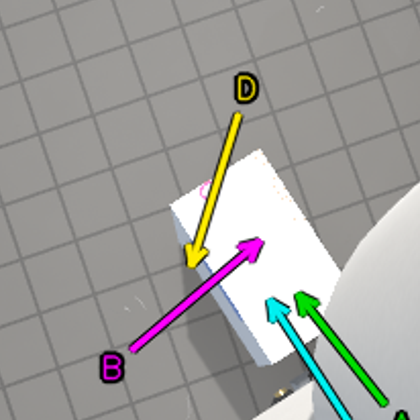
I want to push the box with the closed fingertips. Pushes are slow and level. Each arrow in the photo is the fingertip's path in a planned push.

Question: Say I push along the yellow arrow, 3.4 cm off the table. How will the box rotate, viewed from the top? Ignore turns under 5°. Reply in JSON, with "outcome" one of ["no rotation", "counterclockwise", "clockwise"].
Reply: {"outcome": "counterclockwise"}
